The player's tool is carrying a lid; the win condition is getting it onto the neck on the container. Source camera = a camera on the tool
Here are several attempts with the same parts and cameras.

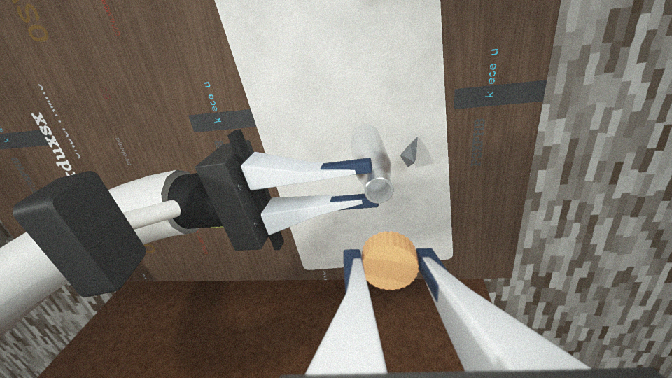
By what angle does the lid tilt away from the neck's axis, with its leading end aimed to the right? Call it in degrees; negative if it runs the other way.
7
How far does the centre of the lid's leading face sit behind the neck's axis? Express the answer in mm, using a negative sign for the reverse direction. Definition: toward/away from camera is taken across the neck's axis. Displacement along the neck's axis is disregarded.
2
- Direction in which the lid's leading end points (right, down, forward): [0.12, -0.45, 0.89]
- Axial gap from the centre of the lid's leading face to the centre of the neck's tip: 61 mm

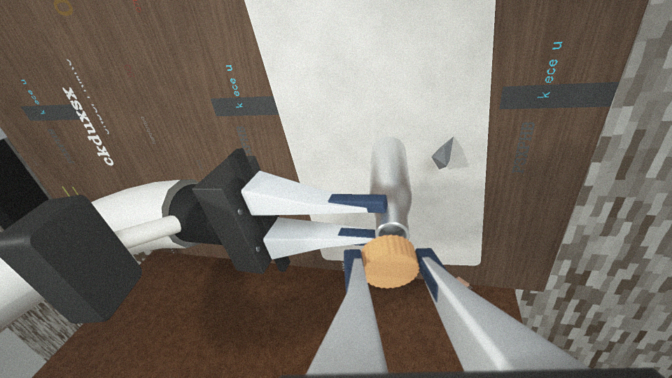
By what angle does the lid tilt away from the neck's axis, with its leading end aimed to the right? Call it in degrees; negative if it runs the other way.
-6
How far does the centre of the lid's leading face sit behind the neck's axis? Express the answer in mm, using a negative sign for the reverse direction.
-9
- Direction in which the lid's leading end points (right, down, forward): [-0.02, -0.64, 0.77]
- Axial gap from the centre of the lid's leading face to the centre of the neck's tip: 22 mm

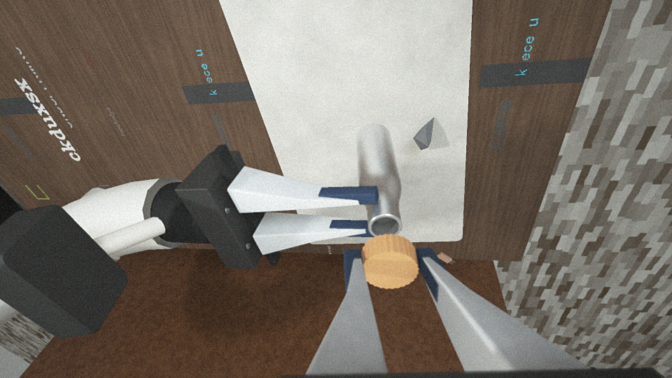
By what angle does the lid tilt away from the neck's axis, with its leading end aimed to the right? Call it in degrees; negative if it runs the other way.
2
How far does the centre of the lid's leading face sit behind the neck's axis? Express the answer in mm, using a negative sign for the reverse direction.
-6
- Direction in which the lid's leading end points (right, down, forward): [0.07, -0.59, 0.80]
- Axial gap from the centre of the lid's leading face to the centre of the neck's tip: 25 mm

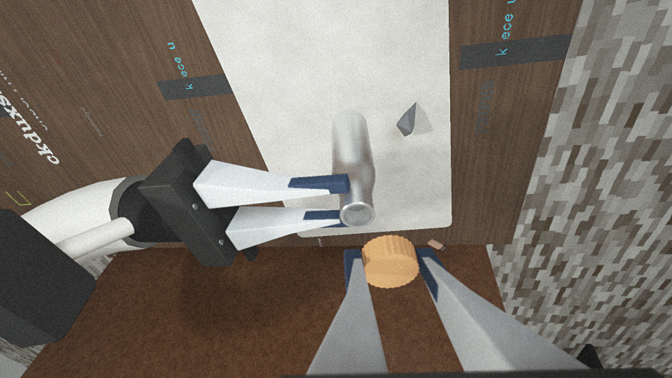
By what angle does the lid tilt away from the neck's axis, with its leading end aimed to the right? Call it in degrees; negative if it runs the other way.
0
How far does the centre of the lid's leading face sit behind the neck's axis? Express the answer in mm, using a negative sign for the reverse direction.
6
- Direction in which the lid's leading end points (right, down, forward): [-0.02, -0.64, 0.77]
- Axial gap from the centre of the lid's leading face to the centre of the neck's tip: 24 mm
